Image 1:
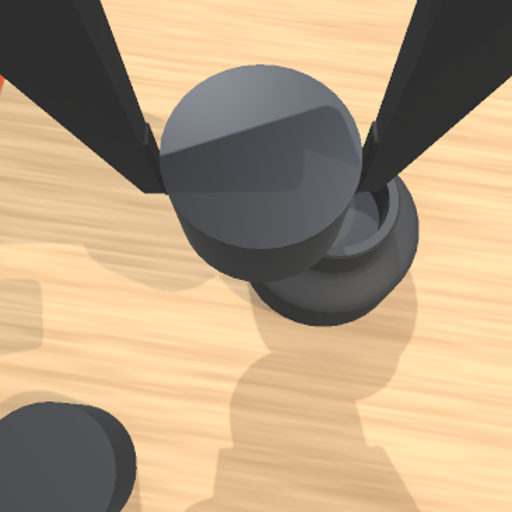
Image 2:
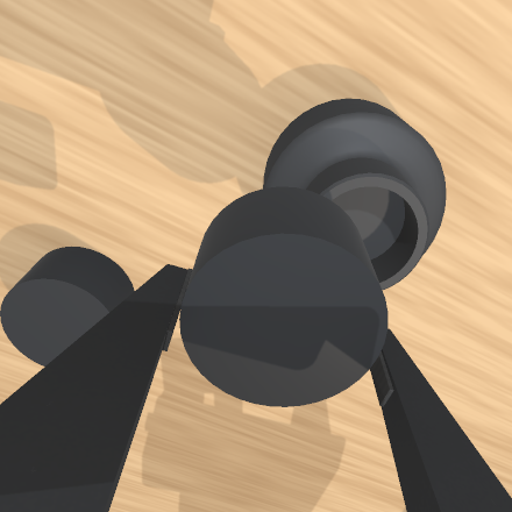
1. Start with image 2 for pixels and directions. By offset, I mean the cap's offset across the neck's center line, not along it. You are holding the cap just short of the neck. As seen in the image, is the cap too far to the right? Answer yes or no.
No
